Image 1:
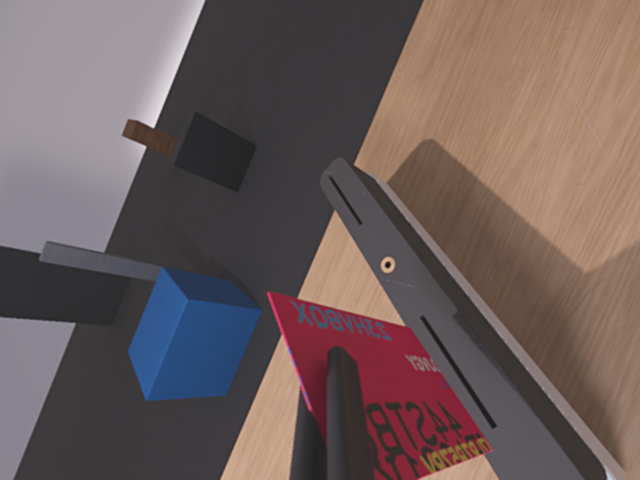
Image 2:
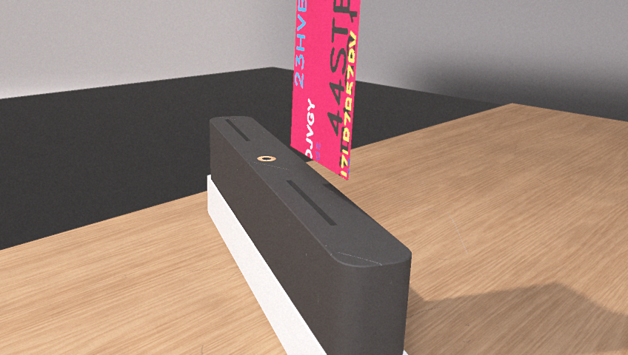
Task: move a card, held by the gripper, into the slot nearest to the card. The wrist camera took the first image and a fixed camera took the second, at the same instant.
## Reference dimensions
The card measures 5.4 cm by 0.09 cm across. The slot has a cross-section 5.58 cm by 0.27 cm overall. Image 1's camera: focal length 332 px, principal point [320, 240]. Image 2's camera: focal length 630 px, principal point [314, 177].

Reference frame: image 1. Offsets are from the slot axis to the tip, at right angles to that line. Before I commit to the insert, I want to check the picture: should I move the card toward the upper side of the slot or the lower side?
Move it toward the upper side in the picture.

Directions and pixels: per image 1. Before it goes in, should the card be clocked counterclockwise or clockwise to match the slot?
clockwise

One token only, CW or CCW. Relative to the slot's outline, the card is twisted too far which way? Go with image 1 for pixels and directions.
CCW

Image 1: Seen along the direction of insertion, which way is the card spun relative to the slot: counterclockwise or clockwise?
It's spun counterclockwise.

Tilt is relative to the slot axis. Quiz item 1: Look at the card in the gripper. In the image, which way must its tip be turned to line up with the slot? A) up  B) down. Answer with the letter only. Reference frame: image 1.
A

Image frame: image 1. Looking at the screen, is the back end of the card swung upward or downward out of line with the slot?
upward

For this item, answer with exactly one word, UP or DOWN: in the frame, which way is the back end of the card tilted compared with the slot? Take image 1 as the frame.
UP

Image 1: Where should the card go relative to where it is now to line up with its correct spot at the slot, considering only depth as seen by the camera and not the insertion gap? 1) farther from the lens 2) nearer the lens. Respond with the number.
1

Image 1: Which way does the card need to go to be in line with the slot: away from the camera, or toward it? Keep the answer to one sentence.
It needs to go away from the camera.

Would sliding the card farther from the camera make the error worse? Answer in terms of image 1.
No
